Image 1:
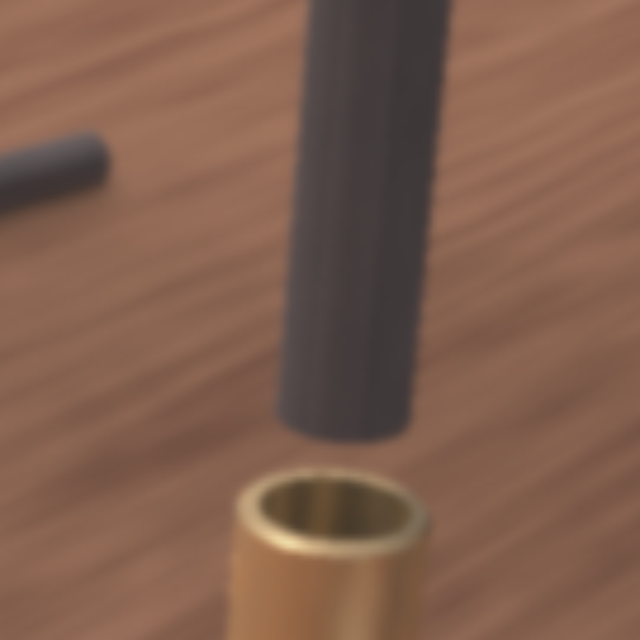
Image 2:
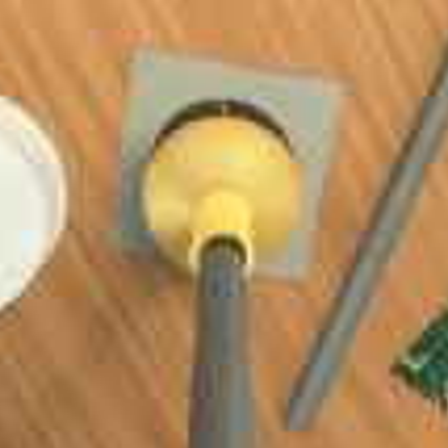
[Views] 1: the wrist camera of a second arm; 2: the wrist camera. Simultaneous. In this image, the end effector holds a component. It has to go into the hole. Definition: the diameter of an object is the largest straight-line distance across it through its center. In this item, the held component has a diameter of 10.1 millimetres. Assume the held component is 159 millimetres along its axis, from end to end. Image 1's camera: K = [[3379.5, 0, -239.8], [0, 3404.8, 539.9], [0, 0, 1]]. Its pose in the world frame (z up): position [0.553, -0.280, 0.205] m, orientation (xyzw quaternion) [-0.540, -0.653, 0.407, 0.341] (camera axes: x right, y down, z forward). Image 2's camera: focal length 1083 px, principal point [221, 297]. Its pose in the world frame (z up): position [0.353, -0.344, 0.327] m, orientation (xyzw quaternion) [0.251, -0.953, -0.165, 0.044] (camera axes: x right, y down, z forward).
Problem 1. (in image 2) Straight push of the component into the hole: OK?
Yes. It's lined up and straight, so slide it straight in.
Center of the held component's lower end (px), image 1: [342, 416]
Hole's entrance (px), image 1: [334, 508]
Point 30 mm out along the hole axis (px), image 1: [368, 129]
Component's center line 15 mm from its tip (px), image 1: [359, 227]
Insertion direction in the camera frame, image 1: [-0.01, 0.90, 0.44]
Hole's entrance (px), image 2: [221, 258]
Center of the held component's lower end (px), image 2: [221, 268]
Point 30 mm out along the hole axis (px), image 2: [221, 304]
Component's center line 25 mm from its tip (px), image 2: [221, 308]
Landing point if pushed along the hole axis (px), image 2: [221, 258]
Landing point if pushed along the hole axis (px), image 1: [334, 508]
